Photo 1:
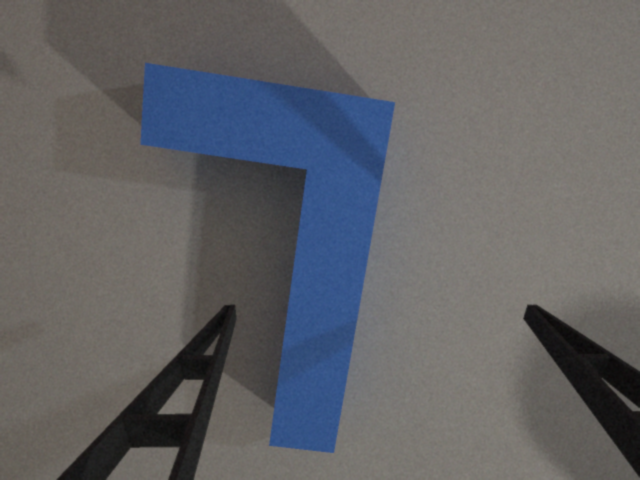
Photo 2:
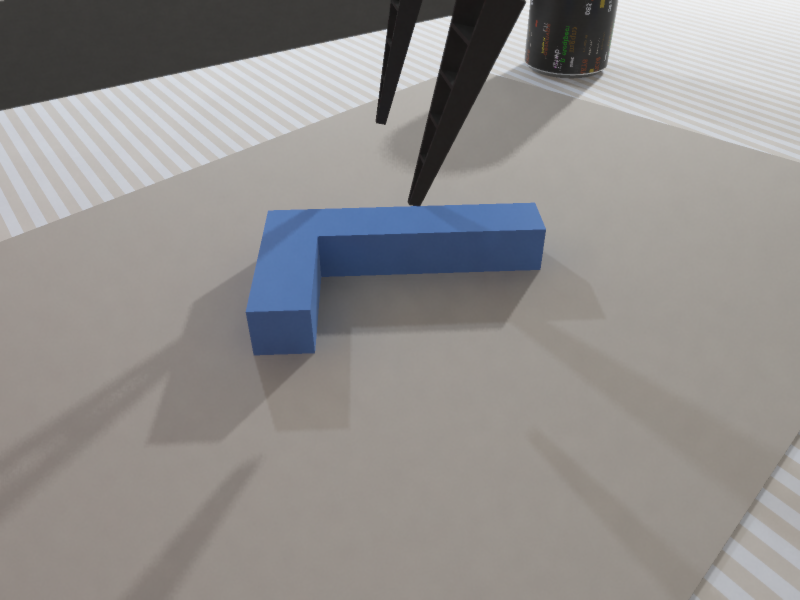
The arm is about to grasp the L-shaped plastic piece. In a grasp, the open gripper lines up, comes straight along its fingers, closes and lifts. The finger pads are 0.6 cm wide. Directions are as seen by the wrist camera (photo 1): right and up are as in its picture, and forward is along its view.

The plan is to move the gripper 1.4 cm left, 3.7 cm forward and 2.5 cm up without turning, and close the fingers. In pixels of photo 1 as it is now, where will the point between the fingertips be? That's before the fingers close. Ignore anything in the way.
(334, 235)

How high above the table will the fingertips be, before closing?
1.0 cm

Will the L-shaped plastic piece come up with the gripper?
Yes

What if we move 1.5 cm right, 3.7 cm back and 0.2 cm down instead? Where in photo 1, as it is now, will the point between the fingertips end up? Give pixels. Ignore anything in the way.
(476, 351)

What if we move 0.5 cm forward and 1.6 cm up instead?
(379, 259)
